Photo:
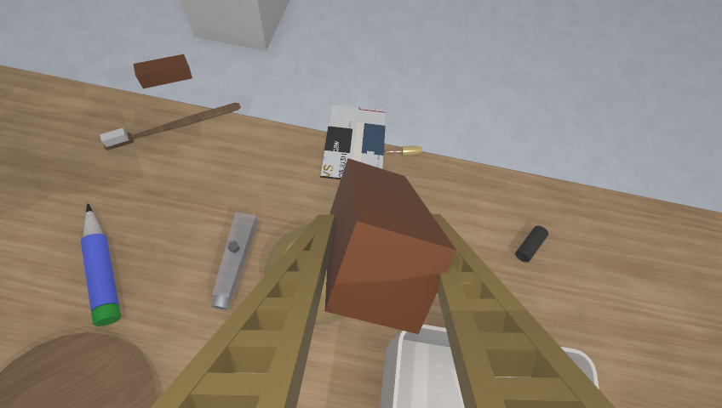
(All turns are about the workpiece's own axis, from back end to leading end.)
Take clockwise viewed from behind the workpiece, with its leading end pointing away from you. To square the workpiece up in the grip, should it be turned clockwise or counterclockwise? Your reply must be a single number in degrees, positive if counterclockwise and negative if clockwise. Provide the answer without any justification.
20
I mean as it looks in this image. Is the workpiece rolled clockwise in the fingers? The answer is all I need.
yes
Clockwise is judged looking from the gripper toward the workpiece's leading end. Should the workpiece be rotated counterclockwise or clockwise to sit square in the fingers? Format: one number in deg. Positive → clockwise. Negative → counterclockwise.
-20
